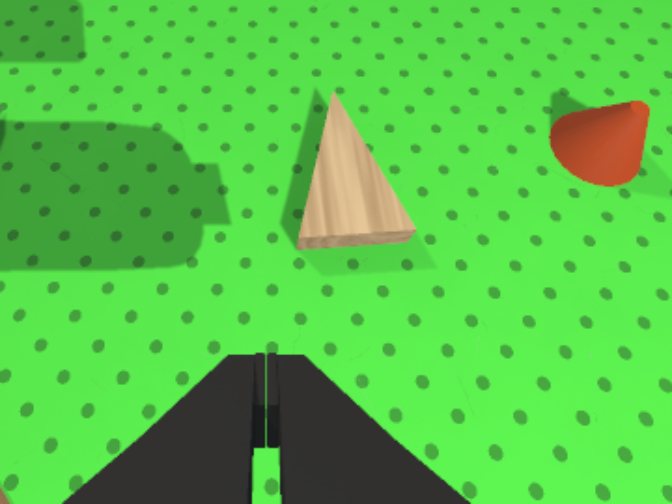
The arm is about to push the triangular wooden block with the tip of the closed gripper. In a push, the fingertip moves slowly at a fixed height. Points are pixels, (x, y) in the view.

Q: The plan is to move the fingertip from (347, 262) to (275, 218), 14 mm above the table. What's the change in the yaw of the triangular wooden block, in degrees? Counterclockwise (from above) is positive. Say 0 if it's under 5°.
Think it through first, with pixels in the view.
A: In the view, it goes mostly left.
The center of mass is at (346, 188). Projected to the push's height, it's at (347, 184).
The push's line passes below the center of mass.
Pushing left, below the center of mass, turns it clockwise.
Answer: -23
